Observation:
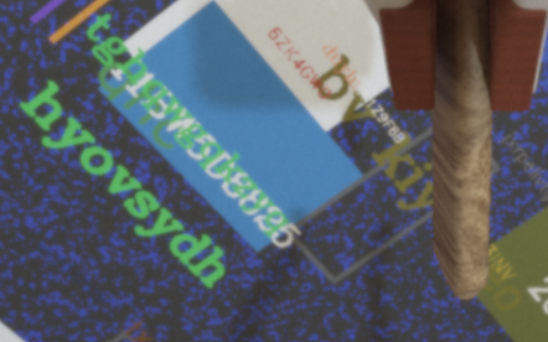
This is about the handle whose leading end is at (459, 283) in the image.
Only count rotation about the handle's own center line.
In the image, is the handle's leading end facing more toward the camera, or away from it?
away
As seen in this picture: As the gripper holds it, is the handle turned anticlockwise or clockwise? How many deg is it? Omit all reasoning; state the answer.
anticlockwise, 19°
